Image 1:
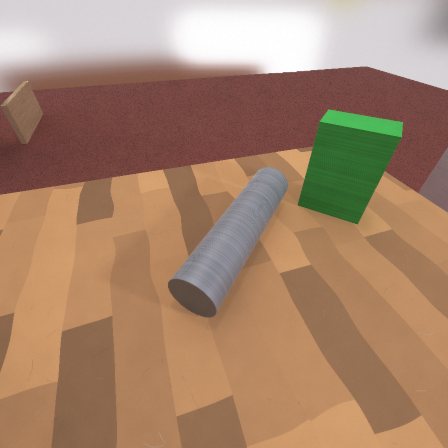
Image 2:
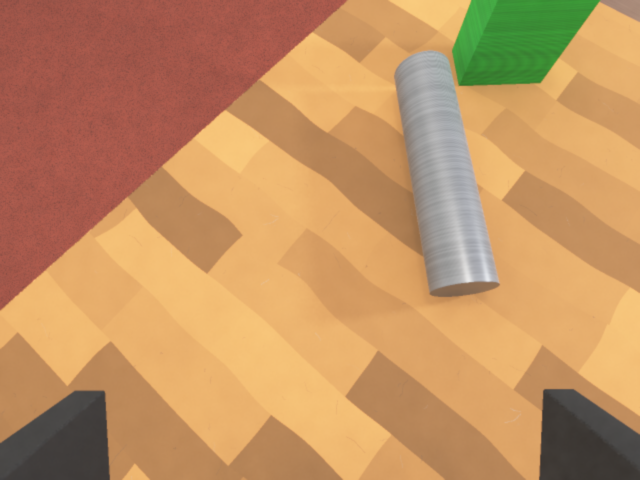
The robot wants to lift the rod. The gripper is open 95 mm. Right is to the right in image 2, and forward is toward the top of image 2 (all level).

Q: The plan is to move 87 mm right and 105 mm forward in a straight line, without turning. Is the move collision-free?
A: Yes
